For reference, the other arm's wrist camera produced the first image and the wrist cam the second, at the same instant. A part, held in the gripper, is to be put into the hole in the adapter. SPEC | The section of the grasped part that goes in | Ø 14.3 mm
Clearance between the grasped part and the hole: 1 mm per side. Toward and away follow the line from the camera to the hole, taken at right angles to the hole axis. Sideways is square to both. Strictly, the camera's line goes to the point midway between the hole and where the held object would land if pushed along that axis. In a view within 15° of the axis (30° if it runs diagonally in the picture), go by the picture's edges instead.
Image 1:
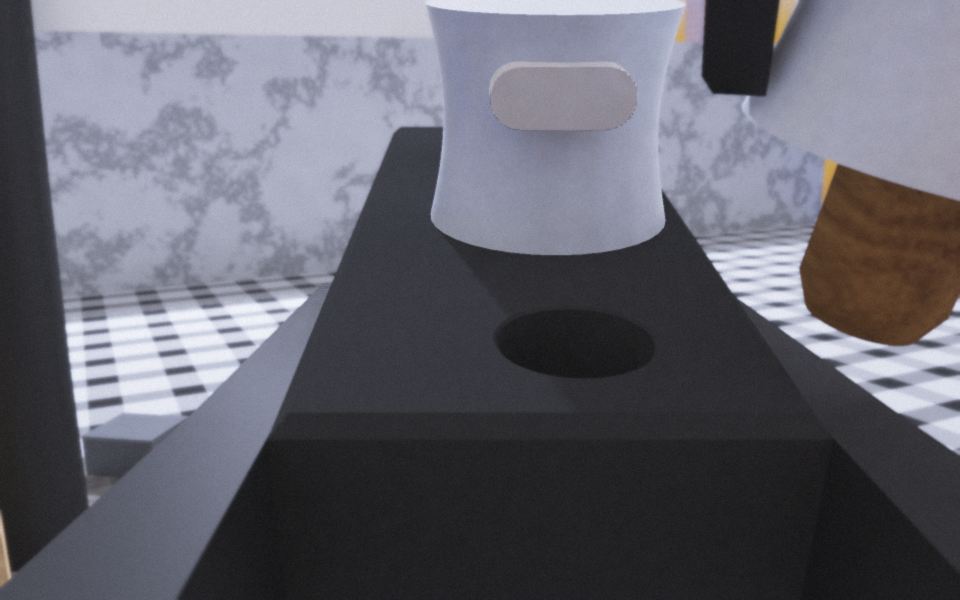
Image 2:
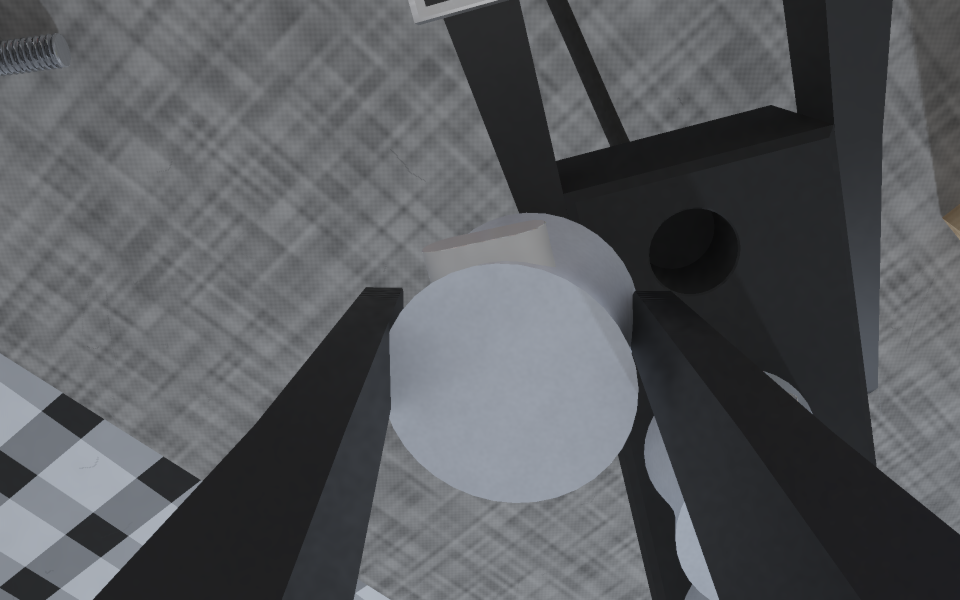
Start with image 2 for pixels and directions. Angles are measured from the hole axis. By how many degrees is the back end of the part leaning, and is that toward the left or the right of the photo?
8.7°, toward the left.
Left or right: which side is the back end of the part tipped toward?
Left
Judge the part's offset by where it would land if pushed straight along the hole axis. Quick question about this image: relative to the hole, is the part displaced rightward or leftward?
It's displaced leftward.
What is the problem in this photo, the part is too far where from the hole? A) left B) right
A
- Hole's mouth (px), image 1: (575, 338)
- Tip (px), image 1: (860, 318)
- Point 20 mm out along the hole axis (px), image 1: (585, 147)
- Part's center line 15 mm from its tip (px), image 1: (920, 175)
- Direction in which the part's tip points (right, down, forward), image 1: [-0.17, 0.88, 0.45]
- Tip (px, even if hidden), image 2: (544, 284)
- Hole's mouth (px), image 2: (693, 252)
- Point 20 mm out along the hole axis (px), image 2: (722, 284)
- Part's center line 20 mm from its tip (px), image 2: (530, 321)
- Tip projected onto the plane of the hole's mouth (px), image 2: (542, 279)
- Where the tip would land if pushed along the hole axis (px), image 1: (854, 347)
